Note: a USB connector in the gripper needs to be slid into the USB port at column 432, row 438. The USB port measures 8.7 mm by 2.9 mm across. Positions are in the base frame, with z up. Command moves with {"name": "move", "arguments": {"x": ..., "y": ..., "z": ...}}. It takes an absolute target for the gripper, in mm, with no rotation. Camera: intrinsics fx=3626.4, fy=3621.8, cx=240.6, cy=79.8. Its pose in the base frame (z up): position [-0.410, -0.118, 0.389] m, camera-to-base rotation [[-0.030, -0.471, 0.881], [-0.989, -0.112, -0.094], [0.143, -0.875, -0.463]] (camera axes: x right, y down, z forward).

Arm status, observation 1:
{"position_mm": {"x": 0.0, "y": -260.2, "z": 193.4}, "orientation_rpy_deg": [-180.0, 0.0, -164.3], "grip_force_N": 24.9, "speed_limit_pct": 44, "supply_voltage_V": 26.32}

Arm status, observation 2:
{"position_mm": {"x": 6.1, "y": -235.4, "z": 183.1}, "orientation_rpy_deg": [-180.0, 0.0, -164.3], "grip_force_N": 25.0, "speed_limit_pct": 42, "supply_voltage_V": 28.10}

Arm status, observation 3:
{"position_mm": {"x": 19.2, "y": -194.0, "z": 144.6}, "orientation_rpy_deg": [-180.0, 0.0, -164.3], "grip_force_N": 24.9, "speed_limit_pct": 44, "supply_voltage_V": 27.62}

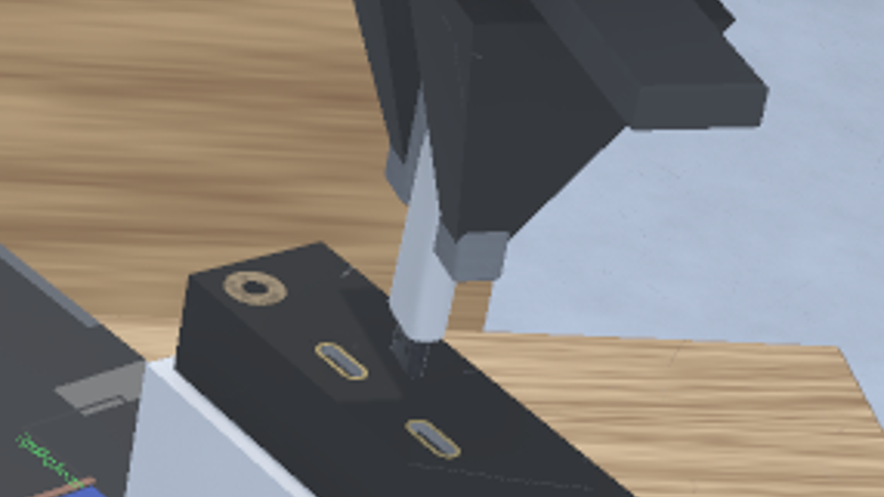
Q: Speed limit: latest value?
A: 44%
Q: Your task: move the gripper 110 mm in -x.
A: {"name": "move", "arguments": {"x": -90.8, "y": -194.0, "z": 144.6}}
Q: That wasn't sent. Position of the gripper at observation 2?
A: {"x": 6.1, "y": -235.4, "z": 183.1}
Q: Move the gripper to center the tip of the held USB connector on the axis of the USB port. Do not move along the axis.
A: {"name": "move", "arguments": {"x": 11.9, "y": -198.4, "z": 144.6}}
